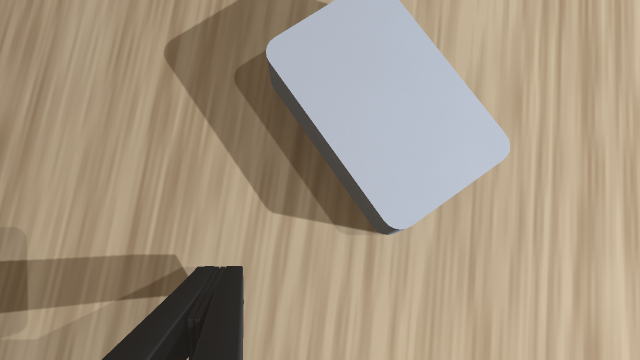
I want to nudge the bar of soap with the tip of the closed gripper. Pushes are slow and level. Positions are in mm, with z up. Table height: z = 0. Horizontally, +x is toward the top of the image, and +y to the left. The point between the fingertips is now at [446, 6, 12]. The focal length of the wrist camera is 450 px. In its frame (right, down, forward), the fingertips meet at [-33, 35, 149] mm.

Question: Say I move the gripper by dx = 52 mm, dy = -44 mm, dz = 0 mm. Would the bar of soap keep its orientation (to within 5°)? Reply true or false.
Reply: true

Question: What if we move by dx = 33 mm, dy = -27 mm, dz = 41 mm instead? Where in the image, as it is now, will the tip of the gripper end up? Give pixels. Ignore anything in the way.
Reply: [300, 159]

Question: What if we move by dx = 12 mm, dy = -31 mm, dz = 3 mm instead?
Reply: [314, 246]

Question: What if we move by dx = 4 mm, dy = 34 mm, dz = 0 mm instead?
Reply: [118, 273]
